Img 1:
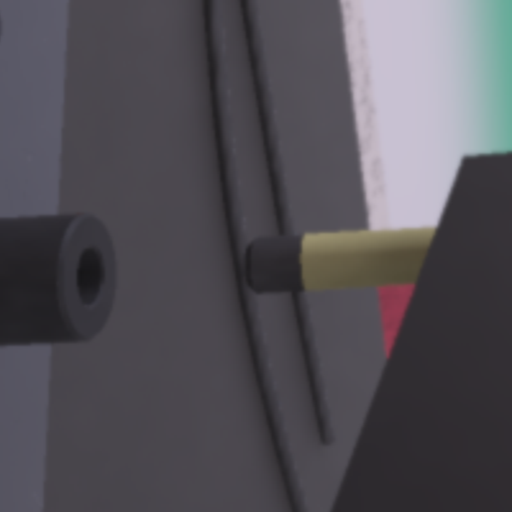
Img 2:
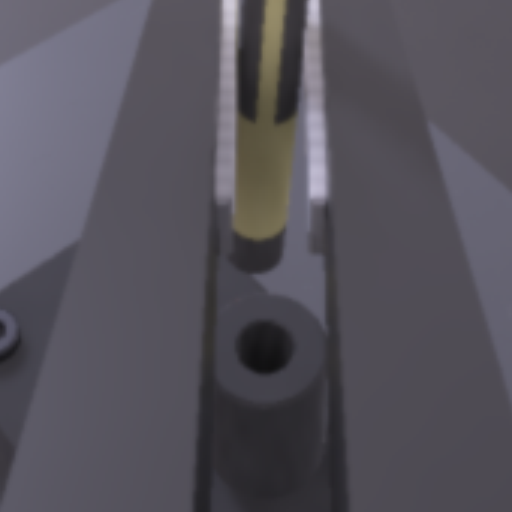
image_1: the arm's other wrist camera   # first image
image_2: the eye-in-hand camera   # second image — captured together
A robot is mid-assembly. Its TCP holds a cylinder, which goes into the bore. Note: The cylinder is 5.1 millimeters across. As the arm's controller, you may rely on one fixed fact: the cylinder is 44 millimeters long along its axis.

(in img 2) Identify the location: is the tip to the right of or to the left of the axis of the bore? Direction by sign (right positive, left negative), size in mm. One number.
-1.0
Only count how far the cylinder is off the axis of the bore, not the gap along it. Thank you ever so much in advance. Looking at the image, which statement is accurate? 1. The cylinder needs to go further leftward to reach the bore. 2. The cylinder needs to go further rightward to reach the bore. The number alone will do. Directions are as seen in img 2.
2
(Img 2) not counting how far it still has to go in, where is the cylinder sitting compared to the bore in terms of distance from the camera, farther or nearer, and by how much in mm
nearer, 0.8 mm
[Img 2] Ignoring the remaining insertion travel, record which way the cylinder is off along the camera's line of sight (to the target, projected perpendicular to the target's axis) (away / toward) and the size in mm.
Toward, 0.8 mm
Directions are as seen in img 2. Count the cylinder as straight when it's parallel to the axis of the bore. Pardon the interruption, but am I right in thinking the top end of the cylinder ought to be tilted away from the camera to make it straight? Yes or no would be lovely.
No
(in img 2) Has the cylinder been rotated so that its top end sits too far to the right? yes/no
yes
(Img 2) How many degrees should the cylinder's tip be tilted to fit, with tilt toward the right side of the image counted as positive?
4°
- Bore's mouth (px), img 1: [91, 276]
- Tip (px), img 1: [249, 266]
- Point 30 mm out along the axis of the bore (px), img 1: [406, 257]
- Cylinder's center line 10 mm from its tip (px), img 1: [358, 259]
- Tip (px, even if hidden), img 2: [253, 255]
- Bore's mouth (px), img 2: [265, 346]
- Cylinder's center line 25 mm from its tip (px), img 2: [271, 44]
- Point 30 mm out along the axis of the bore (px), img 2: [263, 140]
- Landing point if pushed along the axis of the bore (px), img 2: [255, 354]
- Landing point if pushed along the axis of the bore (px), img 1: [85, 275]
